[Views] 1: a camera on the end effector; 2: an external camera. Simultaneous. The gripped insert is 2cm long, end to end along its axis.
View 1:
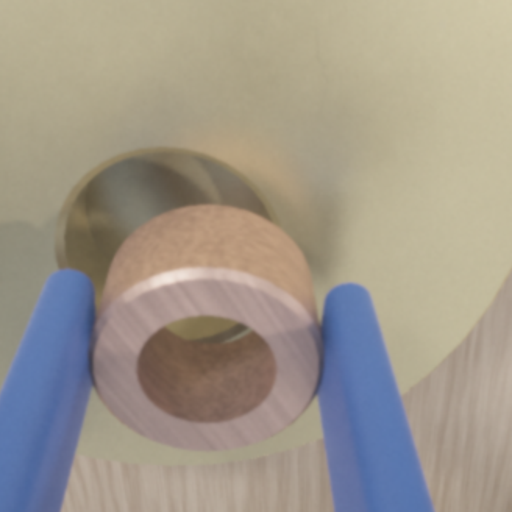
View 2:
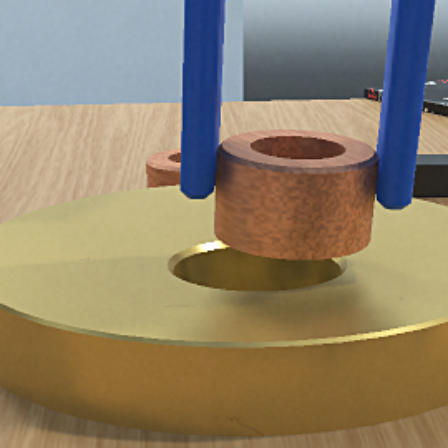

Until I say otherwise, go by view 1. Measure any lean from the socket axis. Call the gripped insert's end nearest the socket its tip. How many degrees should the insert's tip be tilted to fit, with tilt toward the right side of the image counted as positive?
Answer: 3°
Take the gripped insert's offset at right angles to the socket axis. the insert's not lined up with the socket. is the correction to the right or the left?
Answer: to the left
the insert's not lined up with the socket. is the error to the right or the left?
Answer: to the right
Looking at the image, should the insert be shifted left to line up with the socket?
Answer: Yes
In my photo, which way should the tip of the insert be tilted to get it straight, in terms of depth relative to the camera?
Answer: Away from the camera
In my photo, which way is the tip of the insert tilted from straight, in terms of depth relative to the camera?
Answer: Toward the camera
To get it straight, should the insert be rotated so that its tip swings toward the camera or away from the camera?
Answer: Away from the camera
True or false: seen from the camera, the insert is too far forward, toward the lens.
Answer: False
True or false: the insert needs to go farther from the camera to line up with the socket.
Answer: False
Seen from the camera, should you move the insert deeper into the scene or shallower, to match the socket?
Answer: Shallower
